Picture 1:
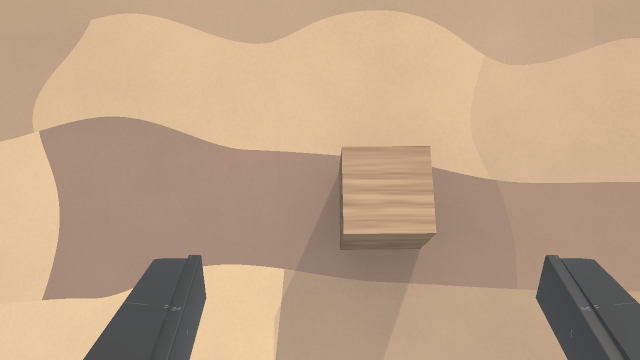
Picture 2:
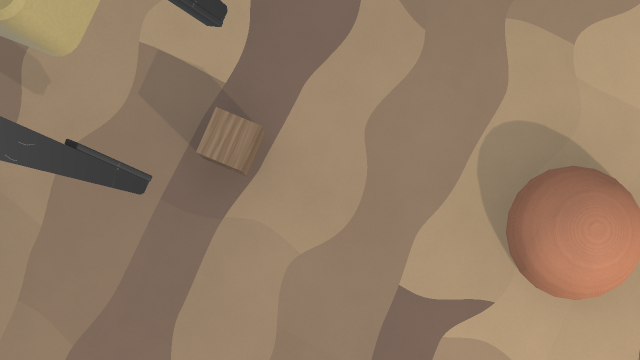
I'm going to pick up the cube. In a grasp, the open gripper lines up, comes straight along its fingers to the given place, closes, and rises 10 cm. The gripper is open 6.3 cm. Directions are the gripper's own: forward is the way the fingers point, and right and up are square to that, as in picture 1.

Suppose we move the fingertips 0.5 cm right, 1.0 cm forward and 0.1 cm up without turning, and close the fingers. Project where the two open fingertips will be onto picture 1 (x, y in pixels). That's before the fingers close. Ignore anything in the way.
(236, 241) and (548, 241)

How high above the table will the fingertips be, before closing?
2.8 cm

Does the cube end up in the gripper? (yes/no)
no
